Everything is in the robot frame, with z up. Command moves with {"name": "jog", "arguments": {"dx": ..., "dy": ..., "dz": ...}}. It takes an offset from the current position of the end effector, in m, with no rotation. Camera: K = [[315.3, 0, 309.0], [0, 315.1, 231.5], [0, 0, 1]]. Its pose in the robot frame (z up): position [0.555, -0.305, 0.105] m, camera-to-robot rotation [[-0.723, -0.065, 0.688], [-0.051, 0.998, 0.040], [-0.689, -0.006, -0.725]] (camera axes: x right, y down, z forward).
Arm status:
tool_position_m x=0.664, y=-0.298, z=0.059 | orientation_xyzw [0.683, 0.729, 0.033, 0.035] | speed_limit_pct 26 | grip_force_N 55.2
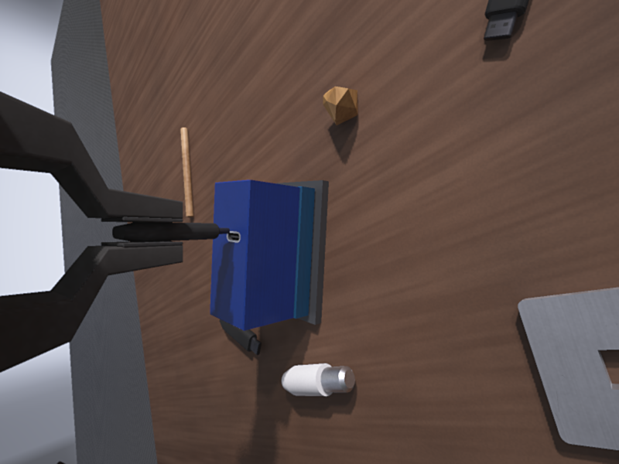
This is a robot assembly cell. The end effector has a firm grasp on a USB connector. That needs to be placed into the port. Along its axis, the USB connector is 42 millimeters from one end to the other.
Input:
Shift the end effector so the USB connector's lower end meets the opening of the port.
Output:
{"name": "jog", "arguments": {"dx": -0.002, "dy": 0.002, "dz": -0.004}}

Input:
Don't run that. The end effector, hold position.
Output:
{"name": "jog", "arguments": {"dx": 0.000, "dy": 0.000, "dz": 0.000}}
